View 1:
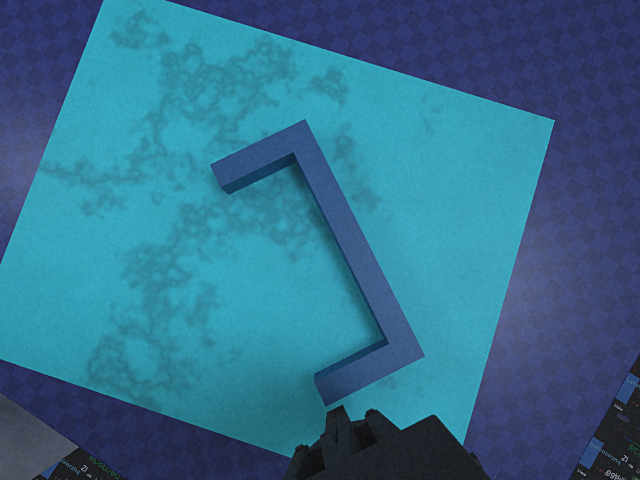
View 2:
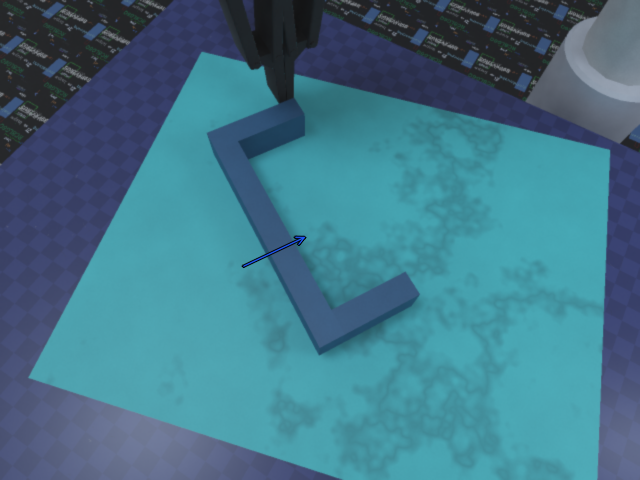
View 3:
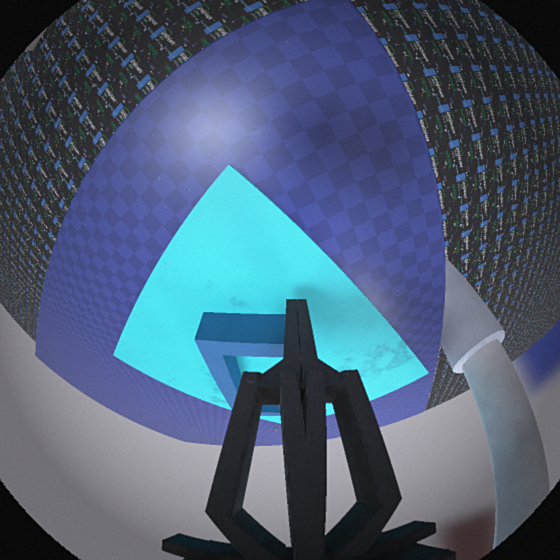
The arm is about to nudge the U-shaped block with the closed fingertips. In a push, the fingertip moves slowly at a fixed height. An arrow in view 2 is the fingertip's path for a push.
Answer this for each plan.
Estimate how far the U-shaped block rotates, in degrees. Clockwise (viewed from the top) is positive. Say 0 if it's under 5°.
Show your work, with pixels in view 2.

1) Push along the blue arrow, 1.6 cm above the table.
Center of mass: (288, 224)
Path: (243, 266) to (304, 237)
Looking along the push, its line passes 1.5 cm right of the center of mass.
Pushing on the right turns it counterclockwise.
Answer: -9
